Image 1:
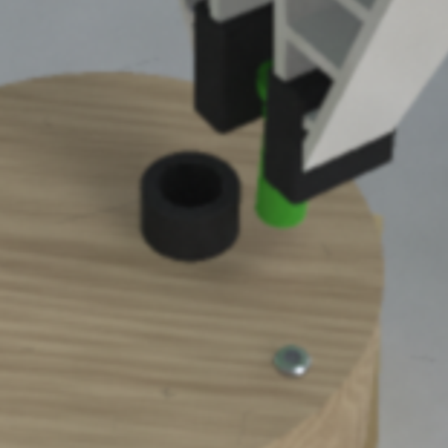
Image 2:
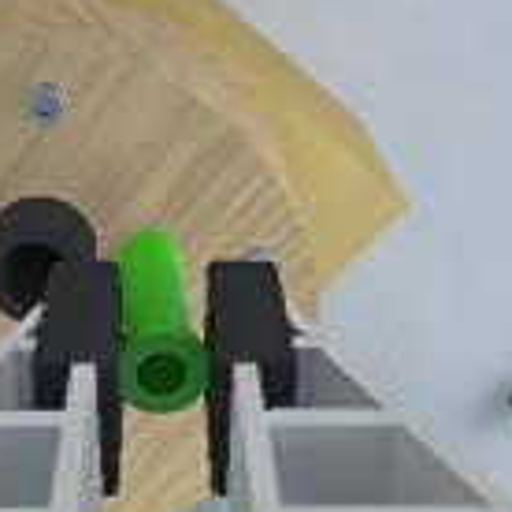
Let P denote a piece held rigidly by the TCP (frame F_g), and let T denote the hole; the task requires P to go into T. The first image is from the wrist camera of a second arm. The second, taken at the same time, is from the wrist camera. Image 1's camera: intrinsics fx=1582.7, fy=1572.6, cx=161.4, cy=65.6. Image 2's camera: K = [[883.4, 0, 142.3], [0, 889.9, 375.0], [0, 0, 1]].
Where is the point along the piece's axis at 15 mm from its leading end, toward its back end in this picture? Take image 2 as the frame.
(156, 318)
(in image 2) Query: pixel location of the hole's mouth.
(35, 278)
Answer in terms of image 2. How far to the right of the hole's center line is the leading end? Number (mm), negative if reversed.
14
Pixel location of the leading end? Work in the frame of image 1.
(280, 209)
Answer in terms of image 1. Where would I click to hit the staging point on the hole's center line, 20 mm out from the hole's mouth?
(190, 81)
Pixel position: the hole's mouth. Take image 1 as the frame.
(190, 182)
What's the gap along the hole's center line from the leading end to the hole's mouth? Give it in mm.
4 mm
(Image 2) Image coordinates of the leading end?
(149, 255)
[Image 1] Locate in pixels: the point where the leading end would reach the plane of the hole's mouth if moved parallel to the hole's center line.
(279, 229)
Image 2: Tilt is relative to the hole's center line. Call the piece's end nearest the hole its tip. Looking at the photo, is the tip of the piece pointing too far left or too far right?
It's pointing too far left.
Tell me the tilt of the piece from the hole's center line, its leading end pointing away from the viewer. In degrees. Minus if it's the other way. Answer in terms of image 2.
1
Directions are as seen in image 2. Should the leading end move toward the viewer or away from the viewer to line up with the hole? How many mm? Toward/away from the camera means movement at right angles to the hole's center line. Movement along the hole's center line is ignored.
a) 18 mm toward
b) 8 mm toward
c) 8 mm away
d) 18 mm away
c
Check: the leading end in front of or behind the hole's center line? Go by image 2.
In front
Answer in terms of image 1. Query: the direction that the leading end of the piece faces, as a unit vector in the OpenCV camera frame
[-0.03, 0.74, 0.67]
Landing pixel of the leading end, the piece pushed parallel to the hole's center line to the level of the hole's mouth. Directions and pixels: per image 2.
(149, 240)
